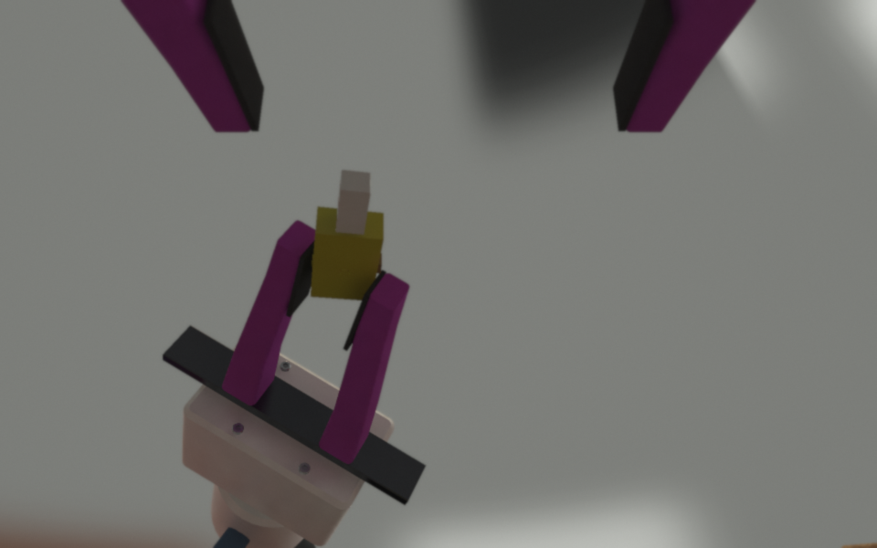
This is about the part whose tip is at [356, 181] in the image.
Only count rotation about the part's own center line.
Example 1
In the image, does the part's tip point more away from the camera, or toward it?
toward

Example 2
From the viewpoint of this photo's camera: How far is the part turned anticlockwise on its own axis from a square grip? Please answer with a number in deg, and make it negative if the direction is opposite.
28.0
